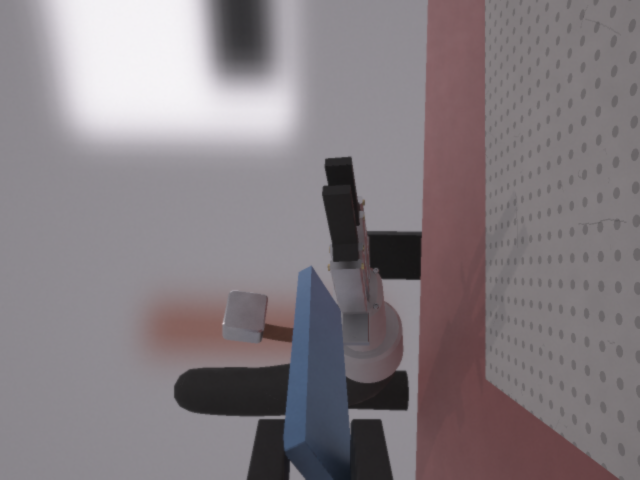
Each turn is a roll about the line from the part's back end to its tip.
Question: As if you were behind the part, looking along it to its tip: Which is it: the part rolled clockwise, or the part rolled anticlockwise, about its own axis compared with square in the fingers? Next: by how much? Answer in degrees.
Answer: 30.2° anticlockwise
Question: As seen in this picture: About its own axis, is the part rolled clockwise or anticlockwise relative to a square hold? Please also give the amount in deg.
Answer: 30.2° anticlockwise
